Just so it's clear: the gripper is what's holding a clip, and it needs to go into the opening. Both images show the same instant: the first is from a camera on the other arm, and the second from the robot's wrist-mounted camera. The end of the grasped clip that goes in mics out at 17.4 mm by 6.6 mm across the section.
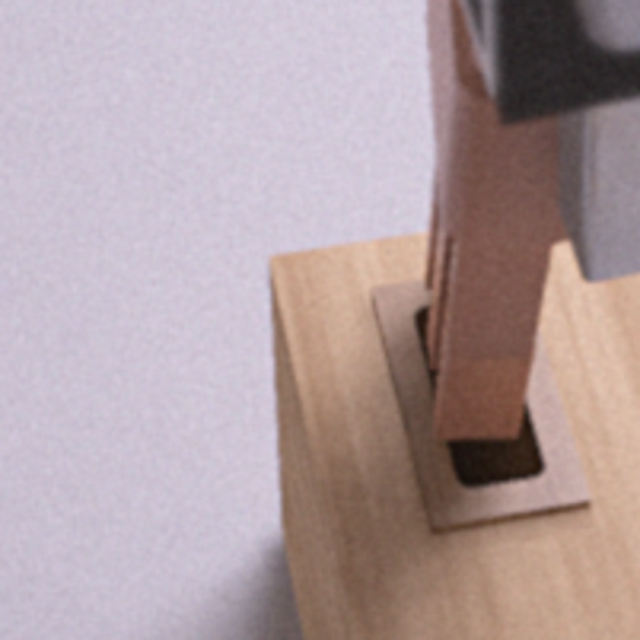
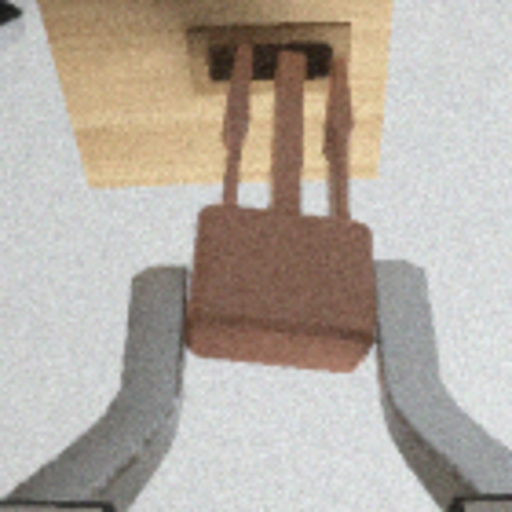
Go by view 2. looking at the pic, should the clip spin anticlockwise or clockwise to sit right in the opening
anticlockwise
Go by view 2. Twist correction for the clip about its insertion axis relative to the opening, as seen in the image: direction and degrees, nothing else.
counterclockwise 9°
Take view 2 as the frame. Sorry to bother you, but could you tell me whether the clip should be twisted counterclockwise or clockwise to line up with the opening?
Counterclockwise
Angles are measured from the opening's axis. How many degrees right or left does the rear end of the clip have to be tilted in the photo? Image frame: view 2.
4° right.
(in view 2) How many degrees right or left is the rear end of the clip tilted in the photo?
4° left.
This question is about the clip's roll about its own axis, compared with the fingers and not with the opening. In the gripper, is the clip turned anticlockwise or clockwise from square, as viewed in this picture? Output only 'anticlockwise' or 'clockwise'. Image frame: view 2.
clockwise
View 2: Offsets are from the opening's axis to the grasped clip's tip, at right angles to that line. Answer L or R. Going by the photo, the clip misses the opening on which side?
R
